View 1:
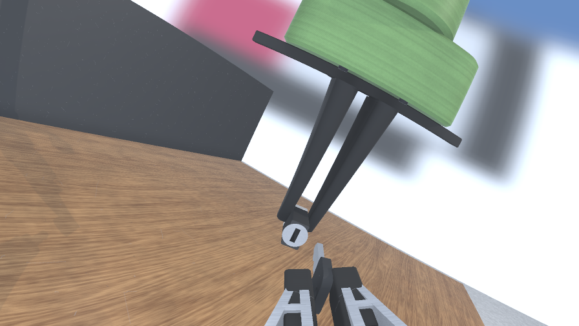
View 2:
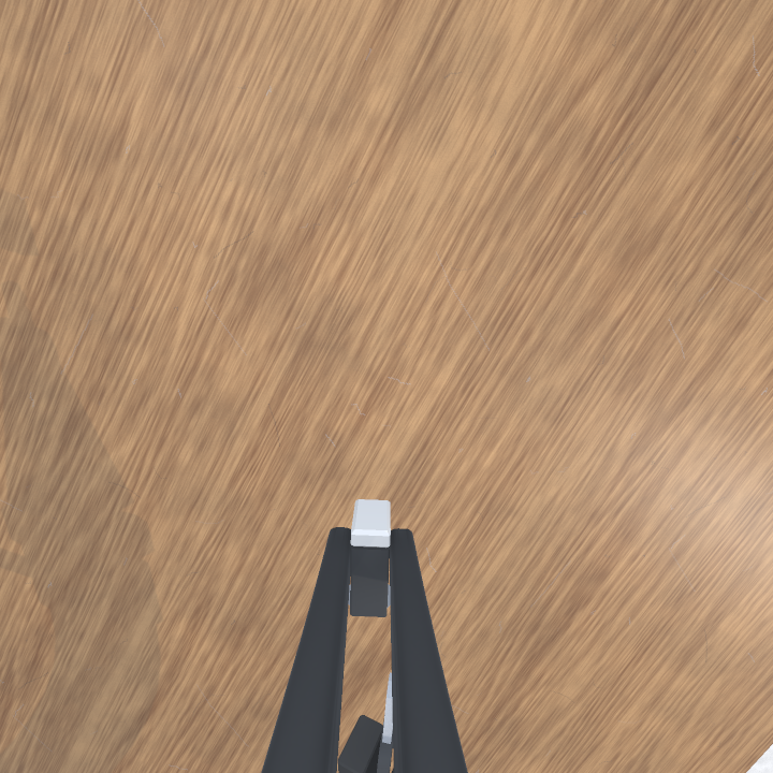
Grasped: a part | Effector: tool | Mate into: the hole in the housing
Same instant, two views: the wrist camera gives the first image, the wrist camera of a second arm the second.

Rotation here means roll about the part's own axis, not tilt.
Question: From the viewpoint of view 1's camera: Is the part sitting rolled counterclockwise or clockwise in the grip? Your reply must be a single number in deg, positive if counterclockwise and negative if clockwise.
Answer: -16.3

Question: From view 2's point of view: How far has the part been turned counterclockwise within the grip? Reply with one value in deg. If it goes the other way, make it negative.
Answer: 16.3

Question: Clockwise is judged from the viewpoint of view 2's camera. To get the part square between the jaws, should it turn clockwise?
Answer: Yes

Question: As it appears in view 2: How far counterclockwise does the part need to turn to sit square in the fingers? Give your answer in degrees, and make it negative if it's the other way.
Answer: -16.3
